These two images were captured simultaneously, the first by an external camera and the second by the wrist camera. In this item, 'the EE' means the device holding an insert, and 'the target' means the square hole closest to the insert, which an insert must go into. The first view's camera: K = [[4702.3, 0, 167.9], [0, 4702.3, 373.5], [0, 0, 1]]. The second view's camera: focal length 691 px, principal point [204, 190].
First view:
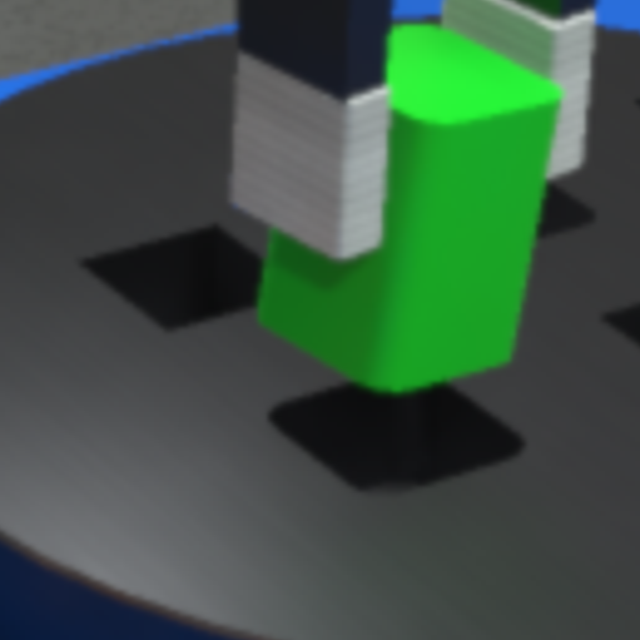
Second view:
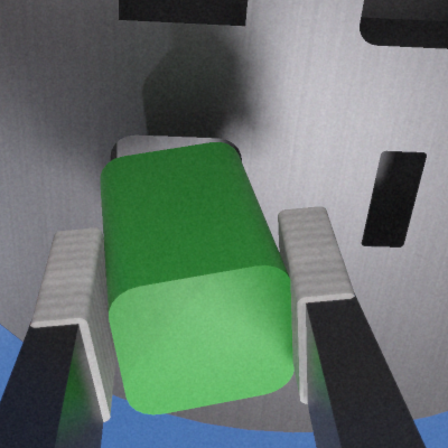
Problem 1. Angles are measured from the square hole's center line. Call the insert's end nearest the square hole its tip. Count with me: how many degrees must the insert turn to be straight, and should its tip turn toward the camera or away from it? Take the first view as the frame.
4 degrees, away from the camera.
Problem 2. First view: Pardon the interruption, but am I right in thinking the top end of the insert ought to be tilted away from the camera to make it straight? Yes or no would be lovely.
No
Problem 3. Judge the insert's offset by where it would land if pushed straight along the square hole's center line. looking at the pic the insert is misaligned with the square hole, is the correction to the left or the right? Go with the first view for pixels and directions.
to the right
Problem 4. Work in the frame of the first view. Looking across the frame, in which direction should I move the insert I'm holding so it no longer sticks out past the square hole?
To the right.
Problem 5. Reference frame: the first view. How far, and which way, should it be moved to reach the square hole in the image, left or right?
2 mm right
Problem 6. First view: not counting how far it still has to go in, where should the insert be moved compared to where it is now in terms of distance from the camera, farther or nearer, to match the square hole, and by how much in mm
nearer, 3 mm
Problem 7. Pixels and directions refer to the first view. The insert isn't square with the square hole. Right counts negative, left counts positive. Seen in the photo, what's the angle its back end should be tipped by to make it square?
6°
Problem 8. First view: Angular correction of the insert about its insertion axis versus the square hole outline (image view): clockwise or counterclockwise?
clockwise
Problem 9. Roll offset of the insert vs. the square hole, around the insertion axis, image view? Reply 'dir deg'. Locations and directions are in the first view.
ccw 9
